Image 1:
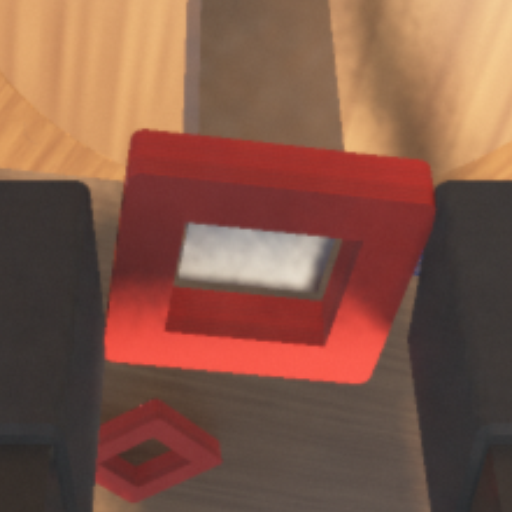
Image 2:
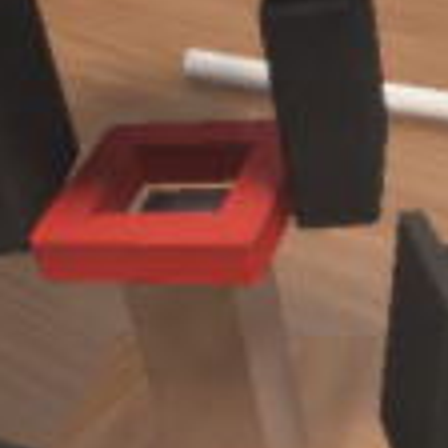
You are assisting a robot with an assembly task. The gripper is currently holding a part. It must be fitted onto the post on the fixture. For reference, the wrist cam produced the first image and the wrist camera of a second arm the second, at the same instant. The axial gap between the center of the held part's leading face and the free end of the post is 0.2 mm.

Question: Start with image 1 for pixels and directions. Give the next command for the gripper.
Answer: It's lined up and straight, so push it straight on.

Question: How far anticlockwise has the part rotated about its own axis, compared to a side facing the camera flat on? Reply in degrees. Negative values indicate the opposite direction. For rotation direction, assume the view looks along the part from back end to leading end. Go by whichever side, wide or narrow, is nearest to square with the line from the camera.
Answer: -11

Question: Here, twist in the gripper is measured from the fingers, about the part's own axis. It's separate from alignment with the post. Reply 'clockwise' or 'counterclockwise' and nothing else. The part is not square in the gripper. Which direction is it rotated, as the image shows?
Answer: clockwise

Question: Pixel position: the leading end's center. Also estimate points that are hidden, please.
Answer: (258, 241)

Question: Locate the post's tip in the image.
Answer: (260, 239)

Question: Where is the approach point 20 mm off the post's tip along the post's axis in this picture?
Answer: (267, 459)

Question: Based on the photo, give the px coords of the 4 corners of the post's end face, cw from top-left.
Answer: (197, 180), (349, 196), (317, 293), (177, 279)

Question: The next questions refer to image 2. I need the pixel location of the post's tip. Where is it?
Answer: (186, 220)

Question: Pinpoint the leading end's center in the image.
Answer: (184, 218)

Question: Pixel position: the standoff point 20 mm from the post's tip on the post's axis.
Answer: (142, 34)

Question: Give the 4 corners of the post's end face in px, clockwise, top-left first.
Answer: (151, 189), (258, 188), (224, 254), (111, 252)

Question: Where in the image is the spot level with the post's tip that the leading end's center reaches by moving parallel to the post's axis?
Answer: (184, 220)

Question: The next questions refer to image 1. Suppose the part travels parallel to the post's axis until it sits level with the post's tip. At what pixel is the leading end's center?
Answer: (258, 239)
